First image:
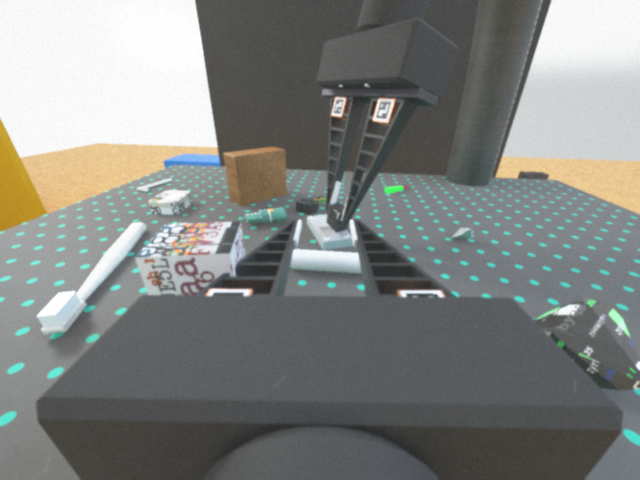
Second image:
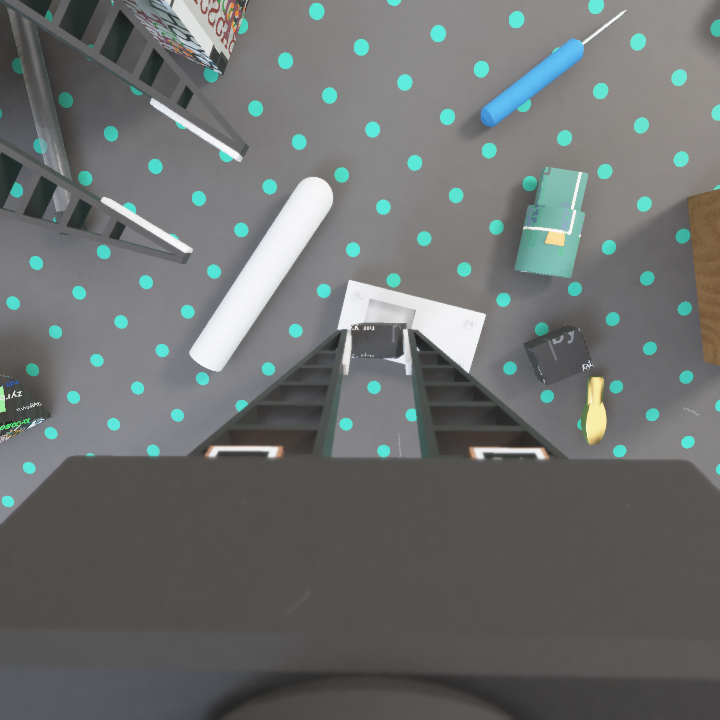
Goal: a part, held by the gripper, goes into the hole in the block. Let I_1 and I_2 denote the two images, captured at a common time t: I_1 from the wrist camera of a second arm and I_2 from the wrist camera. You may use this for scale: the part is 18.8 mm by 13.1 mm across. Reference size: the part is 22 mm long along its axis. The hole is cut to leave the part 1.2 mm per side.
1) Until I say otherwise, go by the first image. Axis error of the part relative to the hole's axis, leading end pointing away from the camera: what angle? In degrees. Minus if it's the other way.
12
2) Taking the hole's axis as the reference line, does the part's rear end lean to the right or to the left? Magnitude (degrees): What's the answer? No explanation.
4 deg right
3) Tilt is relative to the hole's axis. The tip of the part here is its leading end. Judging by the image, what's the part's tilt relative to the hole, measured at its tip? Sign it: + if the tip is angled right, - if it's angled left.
-4°
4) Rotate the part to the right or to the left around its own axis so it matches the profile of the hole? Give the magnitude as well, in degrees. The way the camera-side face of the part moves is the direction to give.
14 deg left
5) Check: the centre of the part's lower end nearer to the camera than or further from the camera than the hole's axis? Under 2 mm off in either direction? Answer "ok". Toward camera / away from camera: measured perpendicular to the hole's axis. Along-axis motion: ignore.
further
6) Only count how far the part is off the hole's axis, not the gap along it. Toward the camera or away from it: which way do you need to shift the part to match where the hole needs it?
Toward
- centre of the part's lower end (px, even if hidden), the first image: (336, 226)
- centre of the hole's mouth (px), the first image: (329, 230)
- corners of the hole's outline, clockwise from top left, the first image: (319, 227), (333, 225), (340, 234), (325, 236)
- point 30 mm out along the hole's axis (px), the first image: (330, 202)
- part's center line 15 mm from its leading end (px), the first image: (338, 214)
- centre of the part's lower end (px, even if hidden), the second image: (385, 337)
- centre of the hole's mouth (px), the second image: (388, 321)
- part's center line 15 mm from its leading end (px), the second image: (377, 340)
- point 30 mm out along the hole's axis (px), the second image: (390, 328)
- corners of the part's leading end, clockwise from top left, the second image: (365, 323), (405, 324), (404, 351), (365, 350)
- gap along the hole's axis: 4 mm
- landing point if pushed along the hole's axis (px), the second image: (385, 336)
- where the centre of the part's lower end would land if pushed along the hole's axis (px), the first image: (336, 229)
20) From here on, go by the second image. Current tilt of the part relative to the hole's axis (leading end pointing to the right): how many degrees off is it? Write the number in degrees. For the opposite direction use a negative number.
13
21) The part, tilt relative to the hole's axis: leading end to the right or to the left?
right
